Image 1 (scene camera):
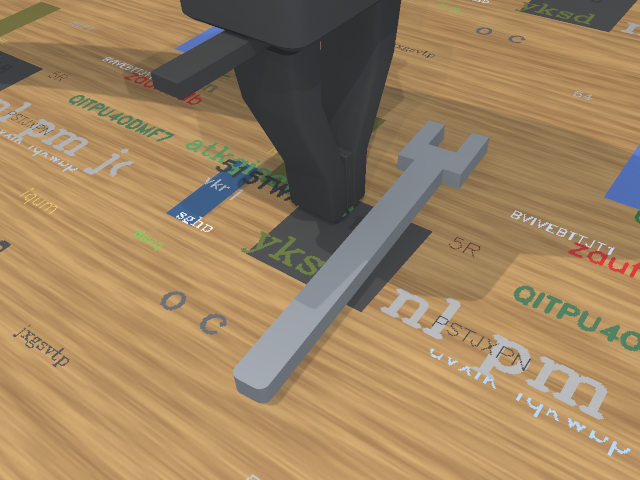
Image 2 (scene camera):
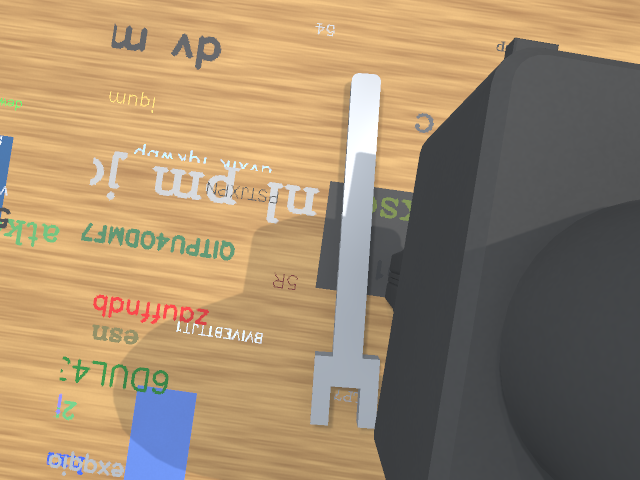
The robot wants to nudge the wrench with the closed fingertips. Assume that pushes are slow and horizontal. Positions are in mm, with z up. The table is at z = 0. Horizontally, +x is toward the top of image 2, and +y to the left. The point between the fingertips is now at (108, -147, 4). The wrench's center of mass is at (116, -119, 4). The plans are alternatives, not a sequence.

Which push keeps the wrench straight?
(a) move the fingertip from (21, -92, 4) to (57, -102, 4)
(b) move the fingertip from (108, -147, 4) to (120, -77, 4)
(a)

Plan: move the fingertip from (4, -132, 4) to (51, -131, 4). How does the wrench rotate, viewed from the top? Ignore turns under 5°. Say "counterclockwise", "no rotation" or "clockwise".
no rotation

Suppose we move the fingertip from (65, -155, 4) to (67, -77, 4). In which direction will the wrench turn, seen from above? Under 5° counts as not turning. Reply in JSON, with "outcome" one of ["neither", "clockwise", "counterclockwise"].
{"outcome": "clockwise"}
